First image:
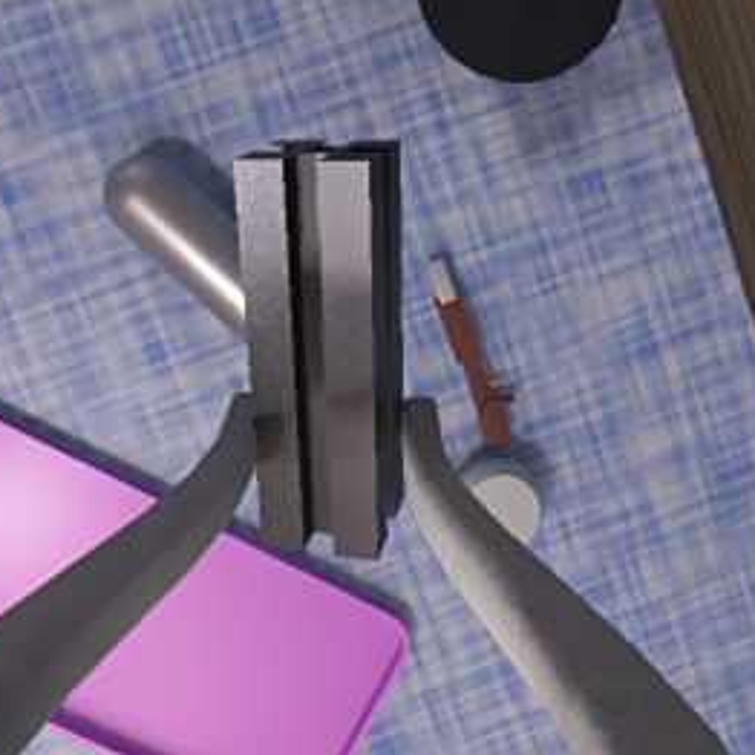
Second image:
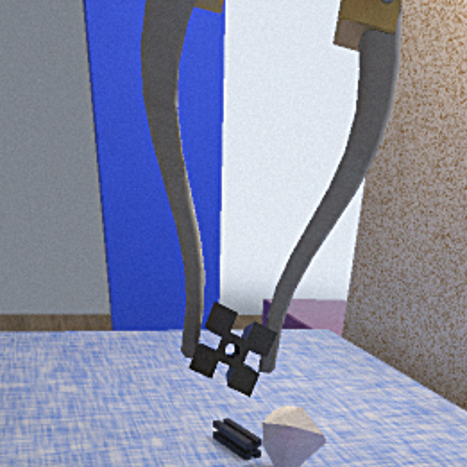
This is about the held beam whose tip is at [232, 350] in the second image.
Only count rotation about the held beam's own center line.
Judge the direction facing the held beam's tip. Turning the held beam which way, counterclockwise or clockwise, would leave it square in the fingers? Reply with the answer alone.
counterclockwise

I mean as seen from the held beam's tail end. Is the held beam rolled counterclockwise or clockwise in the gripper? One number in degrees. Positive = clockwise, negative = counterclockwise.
-14

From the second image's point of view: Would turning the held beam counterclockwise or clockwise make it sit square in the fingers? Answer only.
counterclockwise
